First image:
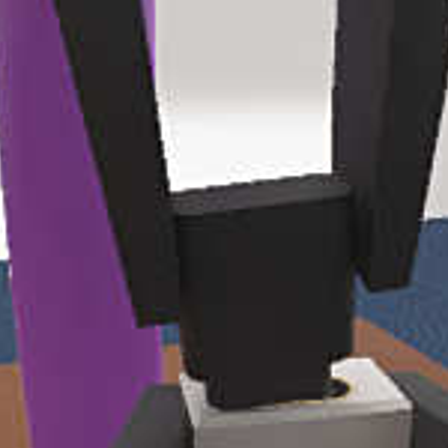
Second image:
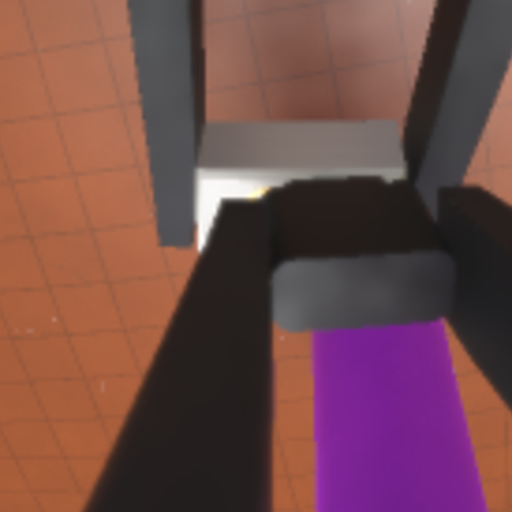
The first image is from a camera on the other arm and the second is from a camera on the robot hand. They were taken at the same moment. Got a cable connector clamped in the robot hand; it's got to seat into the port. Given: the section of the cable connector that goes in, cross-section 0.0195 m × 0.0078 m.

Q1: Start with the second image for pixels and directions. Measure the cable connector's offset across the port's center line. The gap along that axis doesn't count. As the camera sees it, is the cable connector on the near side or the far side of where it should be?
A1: the near side
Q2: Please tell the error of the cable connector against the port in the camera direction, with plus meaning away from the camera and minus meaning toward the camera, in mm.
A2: -4 mm
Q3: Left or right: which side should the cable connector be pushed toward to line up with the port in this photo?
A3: left
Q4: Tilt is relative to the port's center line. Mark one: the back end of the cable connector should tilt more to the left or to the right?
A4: left
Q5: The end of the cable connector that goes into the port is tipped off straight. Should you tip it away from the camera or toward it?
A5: toward
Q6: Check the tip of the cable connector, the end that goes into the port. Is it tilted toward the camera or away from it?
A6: Away from it
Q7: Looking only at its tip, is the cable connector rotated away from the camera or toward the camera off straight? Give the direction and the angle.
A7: Away from the camera, 8°
